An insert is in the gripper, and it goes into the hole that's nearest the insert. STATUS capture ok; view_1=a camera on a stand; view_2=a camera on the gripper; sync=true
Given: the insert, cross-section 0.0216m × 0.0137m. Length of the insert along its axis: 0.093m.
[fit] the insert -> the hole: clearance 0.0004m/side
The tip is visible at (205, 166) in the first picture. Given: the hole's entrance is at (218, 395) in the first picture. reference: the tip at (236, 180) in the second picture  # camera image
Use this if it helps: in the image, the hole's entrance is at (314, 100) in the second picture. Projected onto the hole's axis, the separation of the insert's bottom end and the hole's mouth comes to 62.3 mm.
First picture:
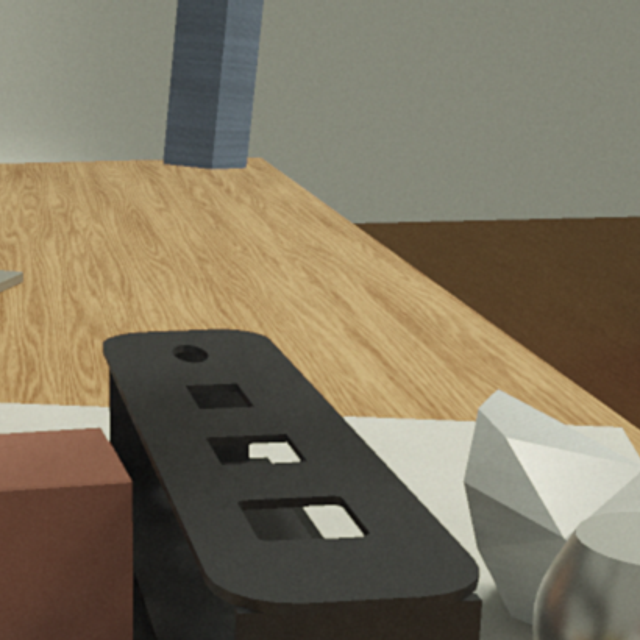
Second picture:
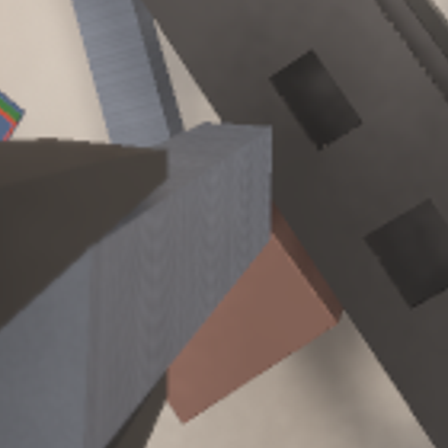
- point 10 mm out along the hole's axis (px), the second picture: (306, 108)
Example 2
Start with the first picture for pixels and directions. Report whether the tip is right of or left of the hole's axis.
left
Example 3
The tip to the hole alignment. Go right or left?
right
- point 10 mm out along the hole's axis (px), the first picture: (219, 360)
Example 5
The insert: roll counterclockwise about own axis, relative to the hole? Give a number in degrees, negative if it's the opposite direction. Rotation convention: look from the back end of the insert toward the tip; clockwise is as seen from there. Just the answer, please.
-36
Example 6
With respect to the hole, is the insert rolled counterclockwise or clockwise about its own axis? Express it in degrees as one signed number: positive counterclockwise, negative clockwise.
-36
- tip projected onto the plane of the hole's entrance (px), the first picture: (203, 397)
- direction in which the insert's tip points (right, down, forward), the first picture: [-0.08, 0.97, 0.21]
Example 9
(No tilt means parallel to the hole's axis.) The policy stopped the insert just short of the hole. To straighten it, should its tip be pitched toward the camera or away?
Its tip should be pitched away from the camera.
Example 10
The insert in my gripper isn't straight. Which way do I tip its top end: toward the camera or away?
Toward the camera.
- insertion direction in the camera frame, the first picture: [0.02, 0.96, 0.27]
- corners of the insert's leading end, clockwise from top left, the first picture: (162, 164), (199, 162), (246, 168), (211, 169)
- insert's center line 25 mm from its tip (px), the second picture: (203, 206)
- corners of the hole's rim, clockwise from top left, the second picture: (267, 78), (312, 48), (363, 122), (317, 152)
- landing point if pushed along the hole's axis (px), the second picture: (303, 112)
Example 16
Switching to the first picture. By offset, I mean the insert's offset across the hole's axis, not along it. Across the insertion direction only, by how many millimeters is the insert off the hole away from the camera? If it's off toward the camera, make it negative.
-1.9 mm
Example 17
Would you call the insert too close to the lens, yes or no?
Yes
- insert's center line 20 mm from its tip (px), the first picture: (212, 87)
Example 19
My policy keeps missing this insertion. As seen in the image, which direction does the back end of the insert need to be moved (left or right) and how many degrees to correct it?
Left, 5 degrees
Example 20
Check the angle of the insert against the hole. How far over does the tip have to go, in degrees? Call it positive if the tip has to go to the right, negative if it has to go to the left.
+5°
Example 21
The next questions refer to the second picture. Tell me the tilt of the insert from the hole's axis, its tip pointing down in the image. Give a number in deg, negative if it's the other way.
6
